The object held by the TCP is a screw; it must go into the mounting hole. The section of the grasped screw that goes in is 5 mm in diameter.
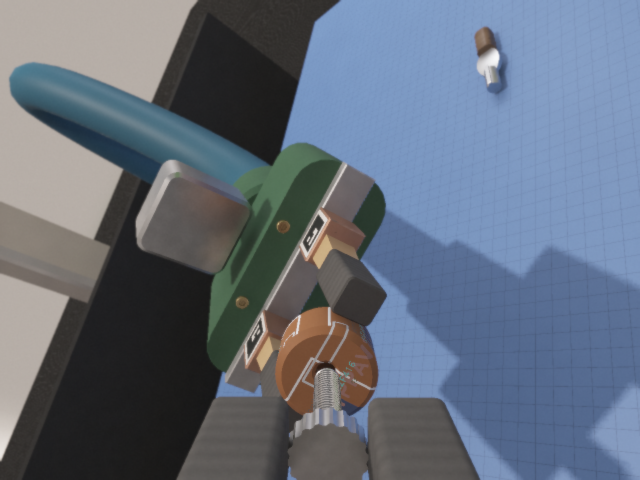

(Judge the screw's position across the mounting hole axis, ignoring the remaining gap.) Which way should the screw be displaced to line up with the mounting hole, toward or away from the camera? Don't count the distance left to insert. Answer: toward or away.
away
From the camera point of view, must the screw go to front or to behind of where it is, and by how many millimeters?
To behind, 12.9 mm
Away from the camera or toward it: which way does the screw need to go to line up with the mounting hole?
away
